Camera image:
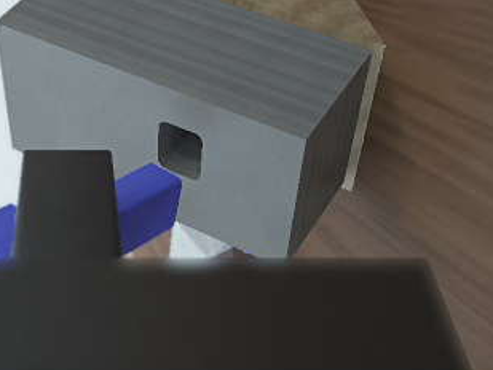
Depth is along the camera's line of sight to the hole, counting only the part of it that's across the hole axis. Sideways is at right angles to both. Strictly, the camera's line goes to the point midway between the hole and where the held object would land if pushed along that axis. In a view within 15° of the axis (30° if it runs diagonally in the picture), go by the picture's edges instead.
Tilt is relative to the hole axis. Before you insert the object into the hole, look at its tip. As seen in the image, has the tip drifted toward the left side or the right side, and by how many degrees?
The right side, 15 degrees
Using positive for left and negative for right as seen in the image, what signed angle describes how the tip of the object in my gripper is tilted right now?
-15°
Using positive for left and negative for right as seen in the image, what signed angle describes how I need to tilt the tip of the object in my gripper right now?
15°
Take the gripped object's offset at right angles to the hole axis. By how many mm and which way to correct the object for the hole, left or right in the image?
1.8 mm left
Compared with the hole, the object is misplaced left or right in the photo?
Right
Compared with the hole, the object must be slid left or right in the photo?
Left
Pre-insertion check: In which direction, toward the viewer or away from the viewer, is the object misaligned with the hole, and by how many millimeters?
Toward the viewer, 3.8 mm
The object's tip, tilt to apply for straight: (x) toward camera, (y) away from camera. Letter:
x
